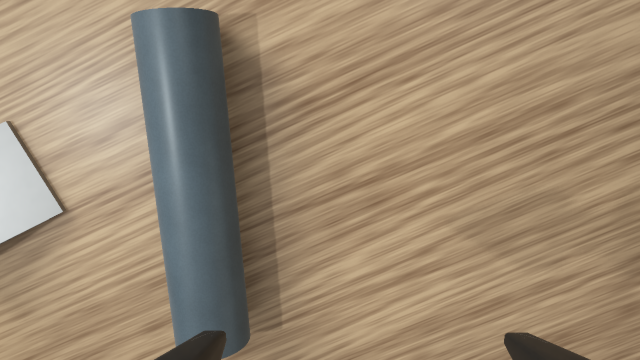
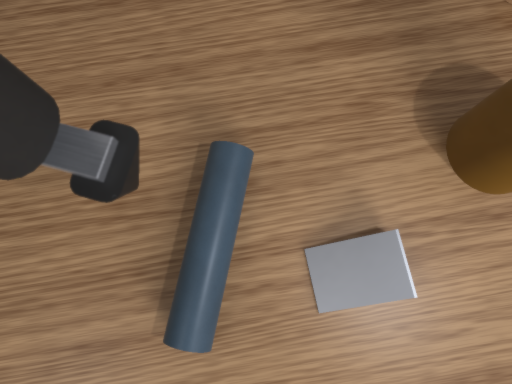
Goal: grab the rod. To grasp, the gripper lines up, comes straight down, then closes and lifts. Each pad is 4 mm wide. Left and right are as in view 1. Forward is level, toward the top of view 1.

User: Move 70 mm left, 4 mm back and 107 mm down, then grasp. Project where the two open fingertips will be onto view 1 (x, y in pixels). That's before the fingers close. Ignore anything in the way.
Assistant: [131, 223] and [269, 224]

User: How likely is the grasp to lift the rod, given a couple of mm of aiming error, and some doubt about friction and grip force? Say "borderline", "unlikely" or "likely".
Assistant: likely

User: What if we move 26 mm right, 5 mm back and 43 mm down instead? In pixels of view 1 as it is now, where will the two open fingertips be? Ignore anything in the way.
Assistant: [331, 282] and [528, 283]
